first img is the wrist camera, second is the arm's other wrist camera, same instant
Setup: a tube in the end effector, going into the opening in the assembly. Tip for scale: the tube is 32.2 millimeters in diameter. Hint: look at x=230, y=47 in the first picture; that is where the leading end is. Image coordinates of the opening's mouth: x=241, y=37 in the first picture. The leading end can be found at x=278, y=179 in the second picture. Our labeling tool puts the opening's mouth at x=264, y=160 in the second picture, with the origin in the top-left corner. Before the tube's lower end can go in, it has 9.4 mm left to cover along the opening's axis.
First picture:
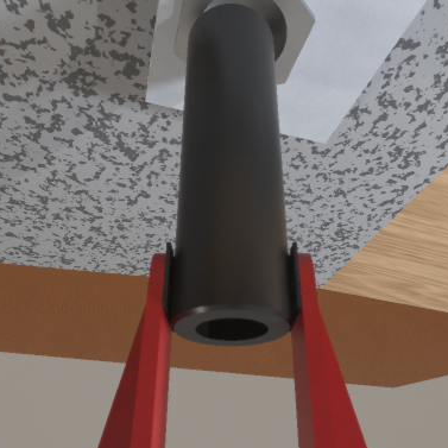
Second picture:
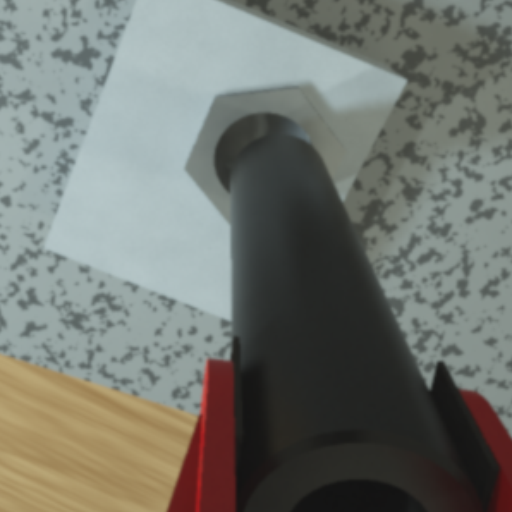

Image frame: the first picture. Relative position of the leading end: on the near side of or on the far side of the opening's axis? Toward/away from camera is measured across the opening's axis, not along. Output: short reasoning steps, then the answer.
The first picture: leading end at x=230, y=47, opening at x=241, y=37
The second picture: leading end at x=278, y=179, opening at x=264, y=160
Let g be the gap along the axis, d the offset away from the first picture's camera, and s the offset to the right in the first picture
s ≈ -4.4 mm
In the first picture it looks 3.0 mm out along the axis: 0.56 g + 0.83 d + 0.02 s = 3.0
In the second picture it looks 6.9 mm out along the axis: 0.38 g - 0.89 d - 0.23 s = 6.9
Solving: g = 9.4 mm, d = -2.6 mm
Answer: near side
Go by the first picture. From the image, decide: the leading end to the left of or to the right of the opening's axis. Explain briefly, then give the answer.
Leading end at x=230, y=47, opening at x=241, y=37
Gap along the axis ≈ 9.4 mm
Pushed straight in, it lands at x=230, y=31
Its miss has a component of 11.4 px left
Scale that way ≈ 2.57 px/mm
Offset = 11.4 / 2.57 = 4.4 mm
Answer: left
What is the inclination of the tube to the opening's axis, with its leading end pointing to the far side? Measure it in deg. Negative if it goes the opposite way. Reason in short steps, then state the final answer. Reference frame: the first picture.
If it were straight, the tube would be seen about 35° from end-on
It's seen about 35° from end-on
Its back end leans 35 - 35 = 0°
Answer: 0
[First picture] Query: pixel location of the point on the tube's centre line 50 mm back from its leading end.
x=231, y=150
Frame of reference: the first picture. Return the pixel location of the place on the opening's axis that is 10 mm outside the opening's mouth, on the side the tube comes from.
x=242, y=55
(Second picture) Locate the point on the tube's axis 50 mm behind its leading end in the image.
x=297, y=265
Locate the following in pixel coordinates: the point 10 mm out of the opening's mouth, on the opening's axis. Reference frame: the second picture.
x=266, y=172
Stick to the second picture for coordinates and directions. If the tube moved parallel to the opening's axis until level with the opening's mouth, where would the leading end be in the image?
x=276, y=168
